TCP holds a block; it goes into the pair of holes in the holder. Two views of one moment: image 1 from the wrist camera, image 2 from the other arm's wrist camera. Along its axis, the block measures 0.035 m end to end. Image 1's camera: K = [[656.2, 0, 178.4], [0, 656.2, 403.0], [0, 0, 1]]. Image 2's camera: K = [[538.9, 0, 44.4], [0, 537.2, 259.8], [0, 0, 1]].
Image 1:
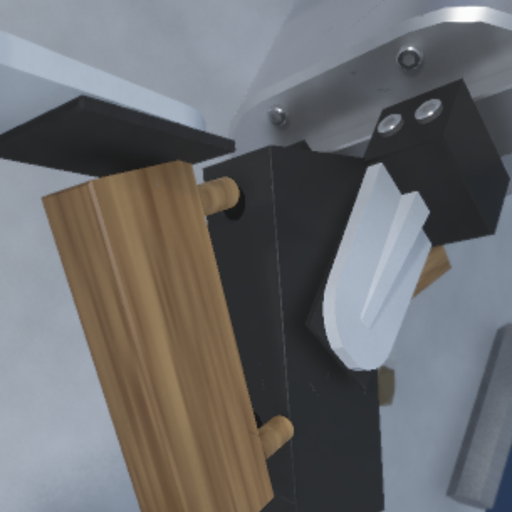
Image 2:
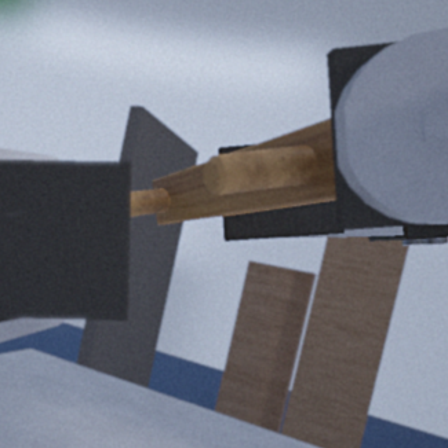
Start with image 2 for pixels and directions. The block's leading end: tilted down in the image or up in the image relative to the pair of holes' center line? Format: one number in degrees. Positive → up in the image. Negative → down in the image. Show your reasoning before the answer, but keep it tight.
Leading end at (143, 195)
30 mm back along its center line: (303, 176)
If it were straight, that would be at (330, 198)
The difference has a component of 25.7 px up in the image
At about 5.97 px/mm, that's 25.7 / 5.97 = 4.3 mm
Its back end leans asin(4.3 / 30) = 8° that way, so its leading end points down in the image
Answer: -8
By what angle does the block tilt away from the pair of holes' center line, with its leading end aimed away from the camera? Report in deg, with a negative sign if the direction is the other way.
-15
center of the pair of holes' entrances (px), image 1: (241, 317)
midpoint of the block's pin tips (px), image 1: (257, 315)
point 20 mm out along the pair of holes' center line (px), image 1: (159, 326)
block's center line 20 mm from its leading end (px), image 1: (189, 354)
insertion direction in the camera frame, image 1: [0.76, -0.16, 0.63]
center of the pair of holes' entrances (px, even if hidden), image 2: (106, 253)
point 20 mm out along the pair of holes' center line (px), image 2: (229, 256)
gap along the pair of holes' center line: 5.8 mm
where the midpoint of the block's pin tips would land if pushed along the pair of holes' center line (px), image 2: (108, 194)
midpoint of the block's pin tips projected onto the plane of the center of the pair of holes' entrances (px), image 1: (279, 313)
